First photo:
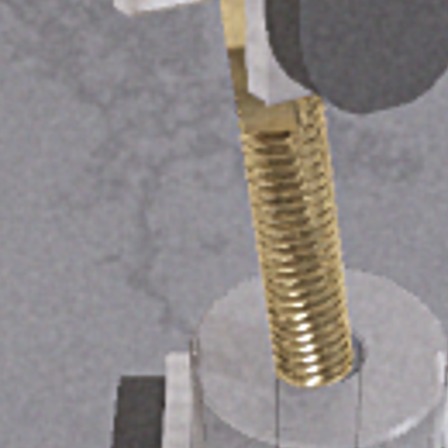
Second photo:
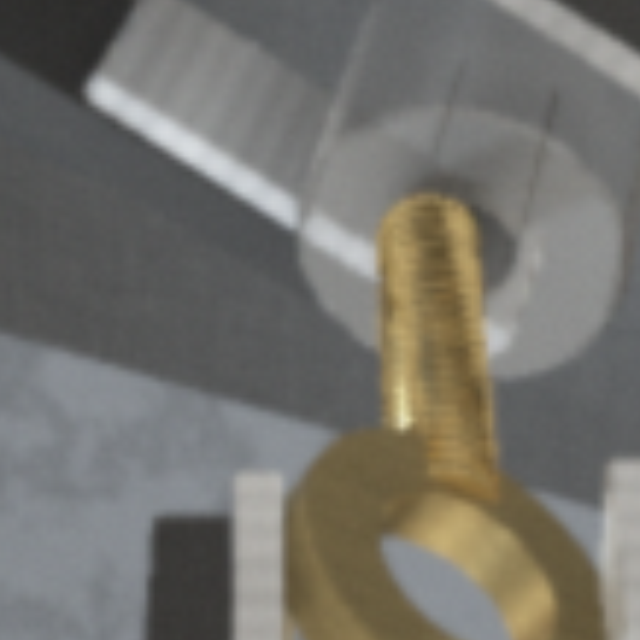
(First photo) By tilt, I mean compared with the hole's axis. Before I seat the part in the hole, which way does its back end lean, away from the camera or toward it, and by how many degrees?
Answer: Away from the camera, by 10 degrees.
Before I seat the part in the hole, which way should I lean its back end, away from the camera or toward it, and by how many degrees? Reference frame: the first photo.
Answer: Toward the camera, by 10 degrees.
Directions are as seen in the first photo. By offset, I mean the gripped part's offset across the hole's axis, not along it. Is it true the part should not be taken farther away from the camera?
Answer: No
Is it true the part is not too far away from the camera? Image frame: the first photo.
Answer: Yes
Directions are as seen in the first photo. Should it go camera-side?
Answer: No.
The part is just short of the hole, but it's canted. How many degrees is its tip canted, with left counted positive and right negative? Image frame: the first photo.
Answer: -7°
